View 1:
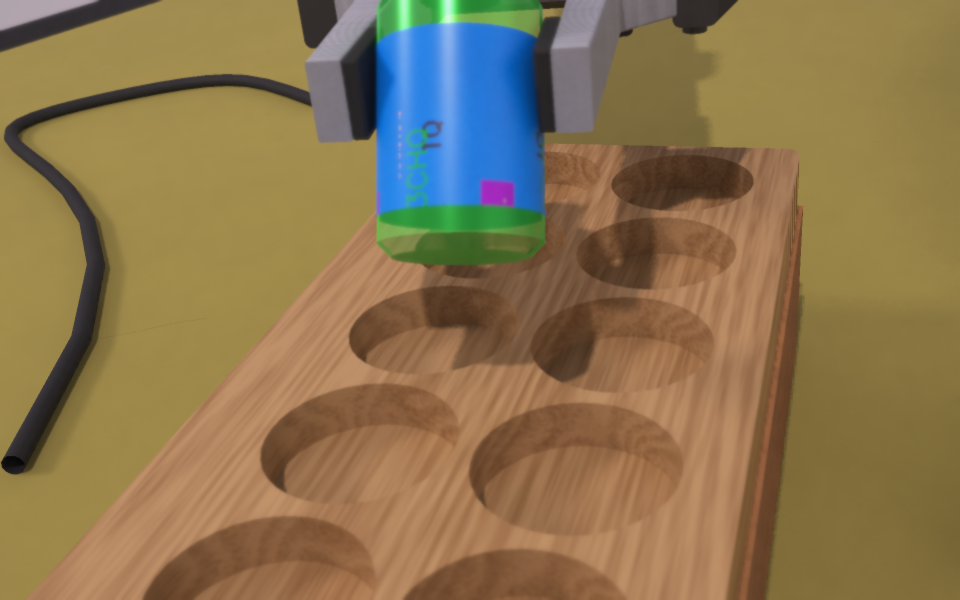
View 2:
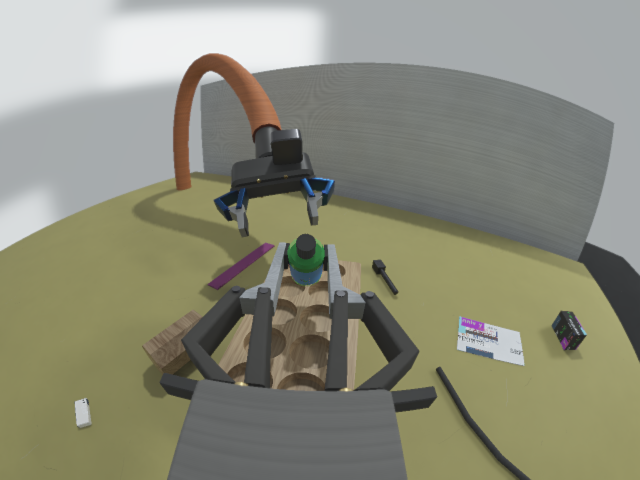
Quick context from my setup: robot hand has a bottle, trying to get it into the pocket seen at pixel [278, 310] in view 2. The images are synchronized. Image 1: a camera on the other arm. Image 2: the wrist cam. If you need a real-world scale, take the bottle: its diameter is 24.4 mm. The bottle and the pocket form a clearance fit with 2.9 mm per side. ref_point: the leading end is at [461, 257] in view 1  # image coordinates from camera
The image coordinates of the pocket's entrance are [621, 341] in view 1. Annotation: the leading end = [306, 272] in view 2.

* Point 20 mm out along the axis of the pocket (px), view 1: [616, 233]
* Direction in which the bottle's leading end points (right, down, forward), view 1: [0.01, 1.00, -0.07]
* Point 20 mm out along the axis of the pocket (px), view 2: [276, 291]
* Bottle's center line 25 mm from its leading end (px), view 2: [306, 259]
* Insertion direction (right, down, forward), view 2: [-0.04, 0.89, 0.46]
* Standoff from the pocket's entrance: 26 mm
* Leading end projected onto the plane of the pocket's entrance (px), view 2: [306, 297]
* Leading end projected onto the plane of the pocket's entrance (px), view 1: [478, 403]
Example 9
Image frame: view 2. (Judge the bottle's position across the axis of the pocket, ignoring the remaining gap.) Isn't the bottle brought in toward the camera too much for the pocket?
No
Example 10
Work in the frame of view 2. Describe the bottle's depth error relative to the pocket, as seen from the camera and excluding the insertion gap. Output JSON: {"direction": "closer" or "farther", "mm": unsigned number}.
{"direction": "farther", "mm": 16}
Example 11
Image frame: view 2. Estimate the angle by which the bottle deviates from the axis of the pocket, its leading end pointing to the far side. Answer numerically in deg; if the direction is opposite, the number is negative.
34
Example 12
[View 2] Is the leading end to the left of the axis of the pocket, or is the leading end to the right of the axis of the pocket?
Right
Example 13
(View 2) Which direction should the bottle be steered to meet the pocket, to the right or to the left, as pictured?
It should be steered to the left.
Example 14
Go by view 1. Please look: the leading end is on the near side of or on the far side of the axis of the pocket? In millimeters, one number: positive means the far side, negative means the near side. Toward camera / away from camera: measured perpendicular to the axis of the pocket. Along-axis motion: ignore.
-15
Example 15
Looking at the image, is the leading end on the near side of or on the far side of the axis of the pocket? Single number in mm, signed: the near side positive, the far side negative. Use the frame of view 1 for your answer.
15
